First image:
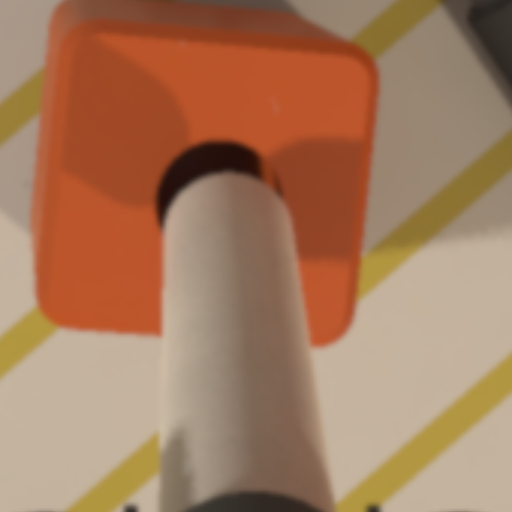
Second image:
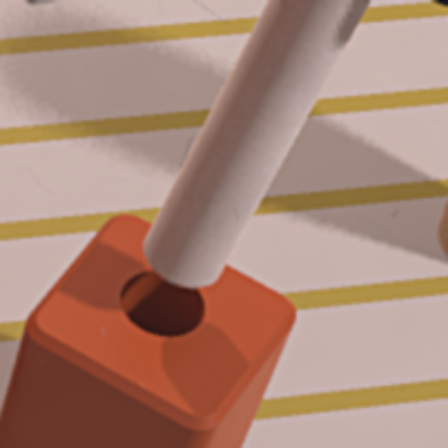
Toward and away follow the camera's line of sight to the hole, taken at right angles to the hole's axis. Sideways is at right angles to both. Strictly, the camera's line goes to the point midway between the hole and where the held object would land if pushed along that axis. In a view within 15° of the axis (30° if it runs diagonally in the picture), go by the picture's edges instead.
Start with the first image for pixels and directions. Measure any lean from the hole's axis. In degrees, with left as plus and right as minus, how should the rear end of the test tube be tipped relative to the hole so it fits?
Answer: -5°
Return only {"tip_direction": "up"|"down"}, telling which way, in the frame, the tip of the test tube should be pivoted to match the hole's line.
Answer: {"tip_direction": "down"}
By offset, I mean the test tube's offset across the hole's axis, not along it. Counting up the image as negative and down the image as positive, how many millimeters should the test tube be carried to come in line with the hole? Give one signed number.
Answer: -1 mm
